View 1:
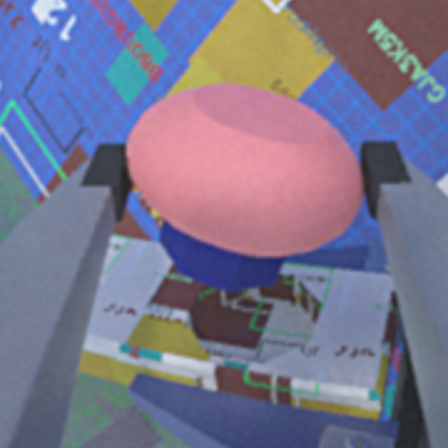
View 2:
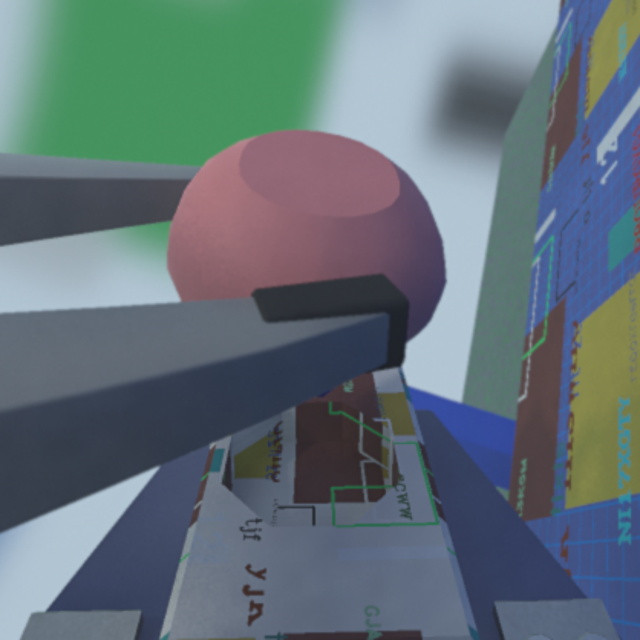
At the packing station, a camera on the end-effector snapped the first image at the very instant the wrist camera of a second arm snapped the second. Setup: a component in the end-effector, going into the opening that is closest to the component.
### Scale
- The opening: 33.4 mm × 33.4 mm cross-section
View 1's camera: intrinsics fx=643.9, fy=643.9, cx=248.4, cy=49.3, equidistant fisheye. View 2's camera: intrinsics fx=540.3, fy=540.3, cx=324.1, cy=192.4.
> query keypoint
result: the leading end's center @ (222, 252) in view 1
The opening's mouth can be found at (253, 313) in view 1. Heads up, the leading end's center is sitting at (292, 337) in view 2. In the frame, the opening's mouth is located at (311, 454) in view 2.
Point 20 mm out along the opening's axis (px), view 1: (248, 255)
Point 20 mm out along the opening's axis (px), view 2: (310, 365)
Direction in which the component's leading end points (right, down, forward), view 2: [-0.15, 0.86, 0.49]
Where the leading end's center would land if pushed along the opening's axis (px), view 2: (294, 437)
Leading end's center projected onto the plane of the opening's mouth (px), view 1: (230, 318)

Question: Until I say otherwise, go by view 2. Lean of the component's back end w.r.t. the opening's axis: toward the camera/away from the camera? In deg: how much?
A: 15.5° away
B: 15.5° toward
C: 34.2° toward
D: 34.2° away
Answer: B

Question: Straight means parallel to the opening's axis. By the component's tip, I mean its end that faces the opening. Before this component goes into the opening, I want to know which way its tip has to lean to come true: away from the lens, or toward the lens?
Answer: Toward the lens

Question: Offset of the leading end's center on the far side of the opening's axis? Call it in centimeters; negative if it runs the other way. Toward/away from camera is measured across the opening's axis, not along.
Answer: 0.5

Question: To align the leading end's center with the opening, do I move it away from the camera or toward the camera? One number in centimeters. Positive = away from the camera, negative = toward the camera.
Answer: -0.5

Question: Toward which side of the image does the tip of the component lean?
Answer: Left

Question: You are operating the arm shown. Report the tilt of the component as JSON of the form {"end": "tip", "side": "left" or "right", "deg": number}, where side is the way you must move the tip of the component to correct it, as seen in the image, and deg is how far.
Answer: {"end": "tip", "side": "right", "deg": 8.0}
